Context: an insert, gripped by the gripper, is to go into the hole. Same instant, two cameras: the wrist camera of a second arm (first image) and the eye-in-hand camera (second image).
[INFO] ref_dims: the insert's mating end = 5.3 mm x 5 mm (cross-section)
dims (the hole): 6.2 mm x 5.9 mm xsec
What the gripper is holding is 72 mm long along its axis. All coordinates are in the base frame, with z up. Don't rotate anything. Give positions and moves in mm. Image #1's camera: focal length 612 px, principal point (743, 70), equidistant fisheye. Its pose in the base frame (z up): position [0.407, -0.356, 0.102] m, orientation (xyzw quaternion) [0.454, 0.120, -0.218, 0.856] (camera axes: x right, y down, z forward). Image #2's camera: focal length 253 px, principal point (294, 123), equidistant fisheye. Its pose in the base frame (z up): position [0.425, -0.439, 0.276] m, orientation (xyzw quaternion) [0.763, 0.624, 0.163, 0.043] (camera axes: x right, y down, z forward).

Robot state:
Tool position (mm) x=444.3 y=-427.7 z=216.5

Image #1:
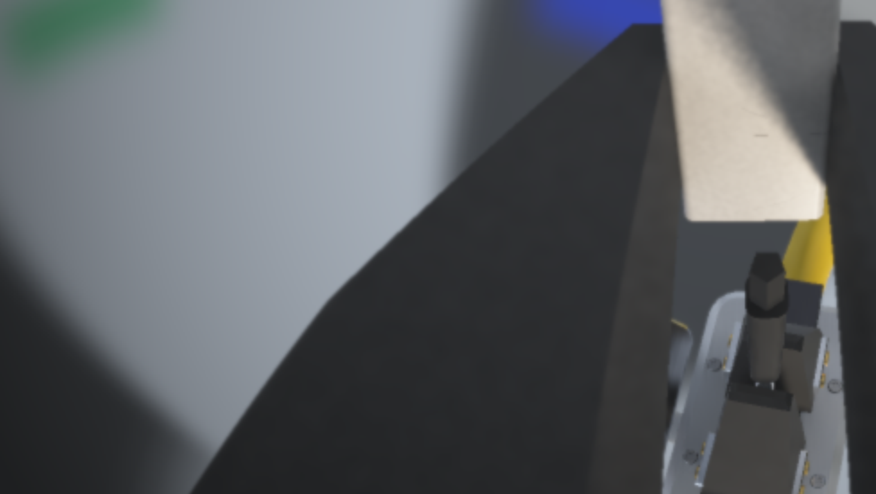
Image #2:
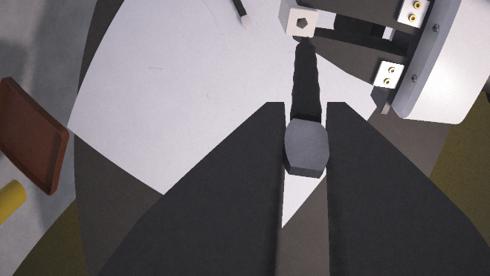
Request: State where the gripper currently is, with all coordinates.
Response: x=444.3 y=-427.7 z=216.5
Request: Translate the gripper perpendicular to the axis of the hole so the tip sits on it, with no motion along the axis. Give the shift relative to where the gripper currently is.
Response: x=-1.0 y=2.9 z=0.7
